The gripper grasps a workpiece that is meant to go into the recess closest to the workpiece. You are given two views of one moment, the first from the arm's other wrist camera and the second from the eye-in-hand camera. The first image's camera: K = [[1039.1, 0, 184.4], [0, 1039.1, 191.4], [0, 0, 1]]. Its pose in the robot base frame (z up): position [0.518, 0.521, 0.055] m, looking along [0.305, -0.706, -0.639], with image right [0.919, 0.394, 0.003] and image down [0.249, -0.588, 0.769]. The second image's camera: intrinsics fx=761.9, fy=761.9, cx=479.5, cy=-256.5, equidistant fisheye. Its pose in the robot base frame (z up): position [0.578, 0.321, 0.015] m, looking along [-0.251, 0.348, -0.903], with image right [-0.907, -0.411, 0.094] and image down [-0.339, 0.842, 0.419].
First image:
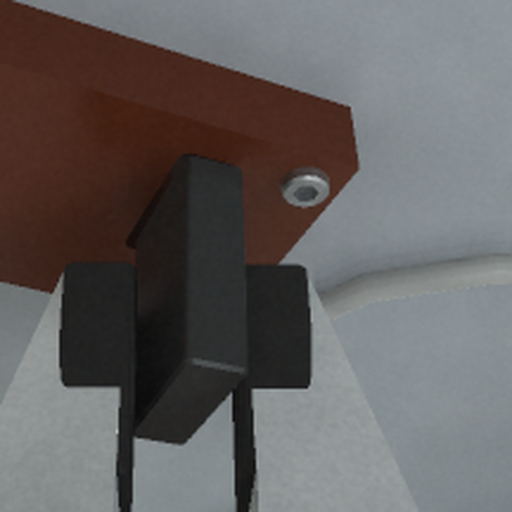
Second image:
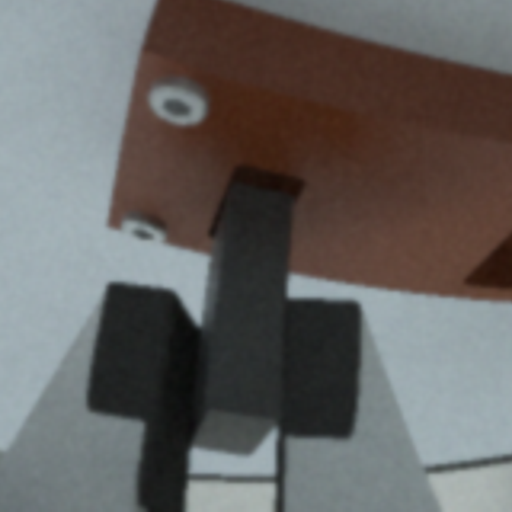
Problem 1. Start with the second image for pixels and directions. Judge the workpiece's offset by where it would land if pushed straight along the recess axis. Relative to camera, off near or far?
Far
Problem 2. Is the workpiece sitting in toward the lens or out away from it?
out
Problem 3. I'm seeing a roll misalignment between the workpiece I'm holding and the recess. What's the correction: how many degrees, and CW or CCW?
3° CW
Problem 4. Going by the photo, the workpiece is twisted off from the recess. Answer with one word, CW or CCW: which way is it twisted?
CCW
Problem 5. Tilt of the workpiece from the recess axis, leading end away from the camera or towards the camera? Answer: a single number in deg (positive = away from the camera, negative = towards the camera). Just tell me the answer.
+2
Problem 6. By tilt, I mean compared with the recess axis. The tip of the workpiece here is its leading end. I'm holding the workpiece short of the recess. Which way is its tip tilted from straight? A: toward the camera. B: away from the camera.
B
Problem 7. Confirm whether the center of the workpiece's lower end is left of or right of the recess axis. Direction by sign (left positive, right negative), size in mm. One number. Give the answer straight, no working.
0
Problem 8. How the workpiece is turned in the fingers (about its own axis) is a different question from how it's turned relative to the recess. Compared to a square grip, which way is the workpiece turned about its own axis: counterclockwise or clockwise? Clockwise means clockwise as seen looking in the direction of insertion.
clockwise
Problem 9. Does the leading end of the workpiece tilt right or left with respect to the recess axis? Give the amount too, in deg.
0°
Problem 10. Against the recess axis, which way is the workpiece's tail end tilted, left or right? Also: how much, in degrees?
0°
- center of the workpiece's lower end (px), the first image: [186, 205]
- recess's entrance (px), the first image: [180, 209]
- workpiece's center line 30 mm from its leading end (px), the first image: [185, 400]
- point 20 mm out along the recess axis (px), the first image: [181, 328]
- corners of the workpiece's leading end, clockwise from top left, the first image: [189, 154], [240, 167], [184, 250], [138, 240]
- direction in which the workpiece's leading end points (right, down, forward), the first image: [0.01, -0.79, 0.62]
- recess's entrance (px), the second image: [253, 211]
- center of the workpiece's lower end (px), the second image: [249, 226]
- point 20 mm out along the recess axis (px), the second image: [239, 344]
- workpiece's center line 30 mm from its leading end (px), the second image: [231, 429]
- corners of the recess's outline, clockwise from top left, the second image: [236, 162], [309, 180], [267, 252], [205, 237]
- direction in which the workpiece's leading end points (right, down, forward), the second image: [-0.10, -0.39, 0.91]
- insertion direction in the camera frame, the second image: [-0.09, -0.42, 0.90]
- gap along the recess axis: 1 mm
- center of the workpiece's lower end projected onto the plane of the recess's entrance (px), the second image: [250, 219]
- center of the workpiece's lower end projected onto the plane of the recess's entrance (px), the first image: [186, 199]
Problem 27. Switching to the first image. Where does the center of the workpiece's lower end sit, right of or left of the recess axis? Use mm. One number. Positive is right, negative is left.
+1
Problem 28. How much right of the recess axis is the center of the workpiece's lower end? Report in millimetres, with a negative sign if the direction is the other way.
+1
